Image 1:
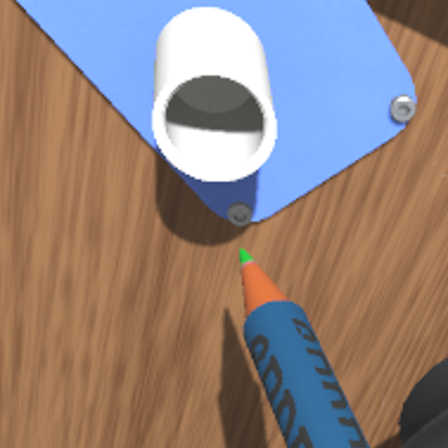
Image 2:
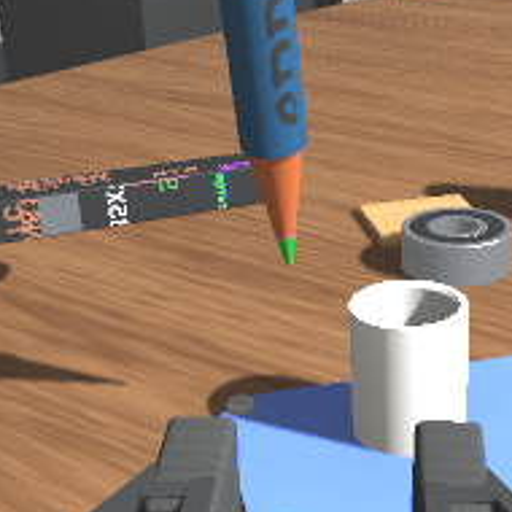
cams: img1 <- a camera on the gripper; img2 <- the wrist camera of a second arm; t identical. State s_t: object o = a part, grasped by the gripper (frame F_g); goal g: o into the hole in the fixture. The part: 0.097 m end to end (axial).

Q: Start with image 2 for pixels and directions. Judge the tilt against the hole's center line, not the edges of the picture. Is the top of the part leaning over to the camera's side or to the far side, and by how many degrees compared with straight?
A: To the camera's side, 11 degrees.
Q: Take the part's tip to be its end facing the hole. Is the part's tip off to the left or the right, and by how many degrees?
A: The right, 3°
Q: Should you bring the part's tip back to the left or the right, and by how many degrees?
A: The left, 3°
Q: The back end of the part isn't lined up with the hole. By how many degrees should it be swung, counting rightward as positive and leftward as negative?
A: +3°
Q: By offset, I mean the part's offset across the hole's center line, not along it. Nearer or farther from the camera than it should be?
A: farther
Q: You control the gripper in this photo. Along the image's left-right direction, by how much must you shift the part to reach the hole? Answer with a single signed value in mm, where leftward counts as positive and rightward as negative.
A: -24.9 mm
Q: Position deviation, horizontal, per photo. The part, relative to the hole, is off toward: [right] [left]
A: Left
